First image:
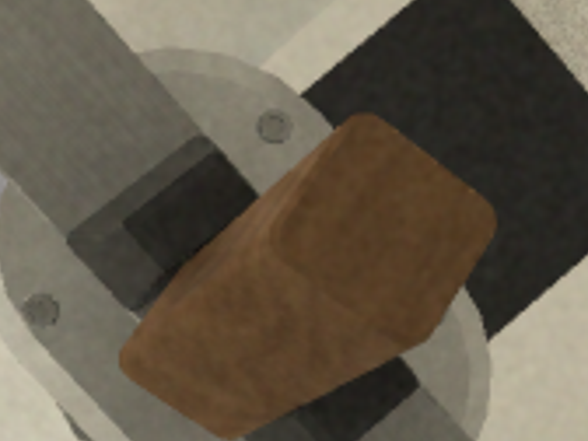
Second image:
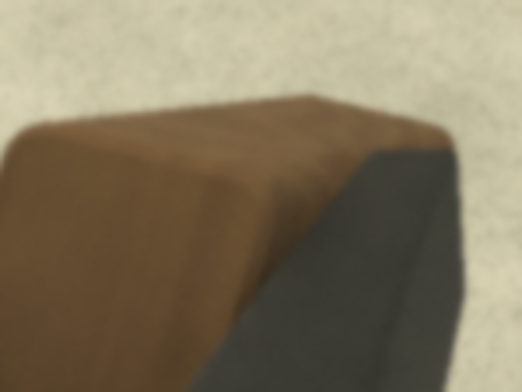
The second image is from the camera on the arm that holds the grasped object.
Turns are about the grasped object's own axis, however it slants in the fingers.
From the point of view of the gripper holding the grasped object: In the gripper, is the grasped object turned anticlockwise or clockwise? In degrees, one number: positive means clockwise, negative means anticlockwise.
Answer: 14
